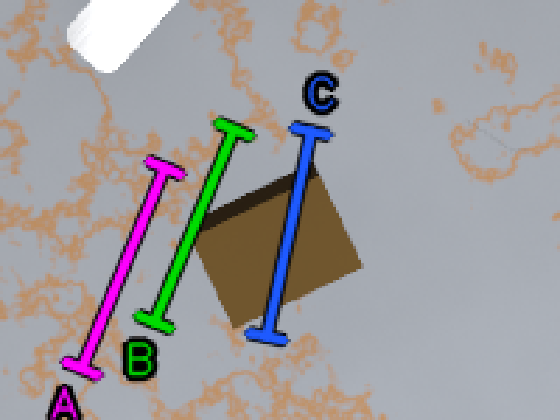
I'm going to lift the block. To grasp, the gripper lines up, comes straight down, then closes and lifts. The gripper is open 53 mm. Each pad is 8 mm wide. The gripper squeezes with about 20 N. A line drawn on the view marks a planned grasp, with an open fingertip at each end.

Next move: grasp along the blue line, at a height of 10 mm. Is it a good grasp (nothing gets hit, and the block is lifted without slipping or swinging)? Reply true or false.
true
